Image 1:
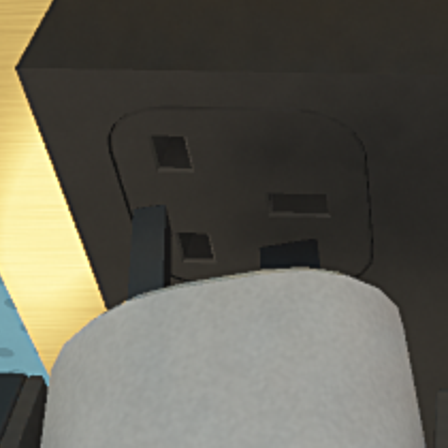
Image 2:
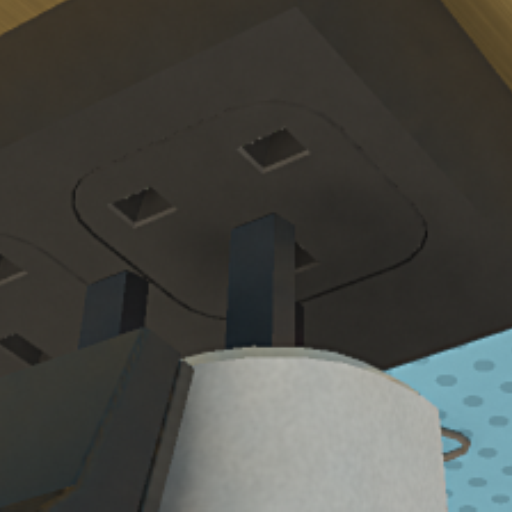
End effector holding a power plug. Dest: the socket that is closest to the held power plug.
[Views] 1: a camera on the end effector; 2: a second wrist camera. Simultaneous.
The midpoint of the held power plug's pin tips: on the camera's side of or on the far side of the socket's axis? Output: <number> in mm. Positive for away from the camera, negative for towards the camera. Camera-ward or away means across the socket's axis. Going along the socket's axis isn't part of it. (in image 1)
0.0
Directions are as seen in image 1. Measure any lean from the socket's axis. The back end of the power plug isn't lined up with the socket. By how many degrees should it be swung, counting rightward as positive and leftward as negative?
-13°
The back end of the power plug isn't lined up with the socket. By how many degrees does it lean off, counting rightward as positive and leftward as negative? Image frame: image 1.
+13°
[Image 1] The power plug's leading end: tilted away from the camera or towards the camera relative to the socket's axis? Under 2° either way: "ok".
Away
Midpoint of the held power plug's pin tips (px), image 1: [235, 257]
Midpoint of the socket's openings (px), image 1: [247, 204]
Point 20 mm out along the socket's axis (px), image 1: [217, 329]
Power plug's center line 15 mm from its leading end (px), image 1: [238, 356]
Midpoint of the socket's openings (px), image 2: [251, 221]
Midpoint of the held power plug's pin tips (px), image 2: [238, 278]
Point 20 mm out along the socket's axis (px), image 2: [219, 355]
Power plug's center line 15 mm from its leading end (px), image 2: [233, 398]
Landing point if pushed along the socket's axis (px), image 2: [251, 221]
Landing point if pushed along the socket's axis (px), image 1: [248, 204]
